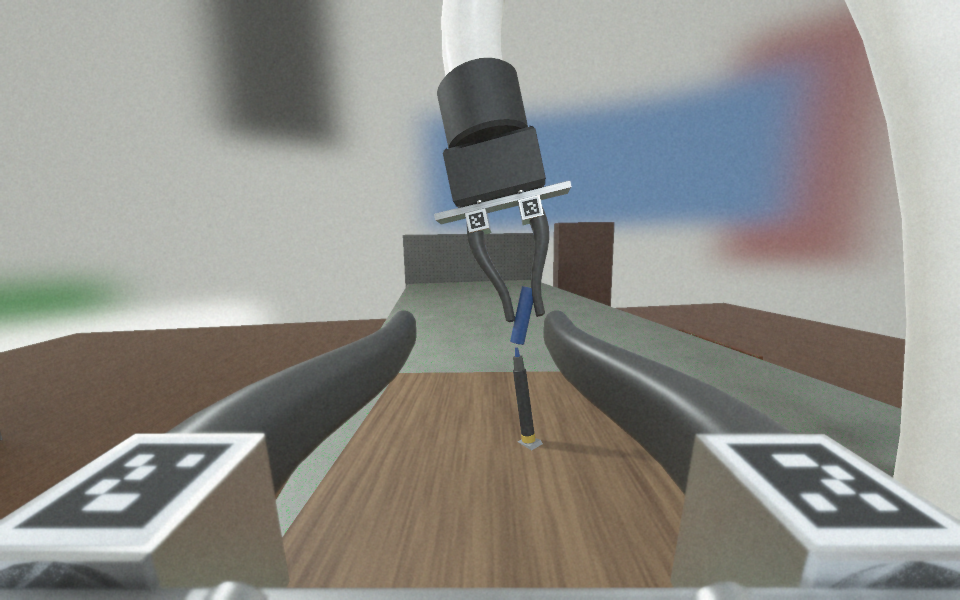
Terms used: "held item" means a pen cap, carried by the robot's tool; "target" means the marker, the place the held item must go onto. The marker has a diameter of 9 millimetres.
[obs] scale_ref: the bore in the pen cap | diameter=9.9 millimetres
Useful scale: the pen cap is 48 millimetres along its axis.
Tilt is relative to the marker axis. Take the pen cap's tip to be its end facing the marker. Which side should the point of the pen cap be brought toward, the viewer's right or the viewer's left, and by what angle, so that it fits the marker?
The viewer's right, 19°
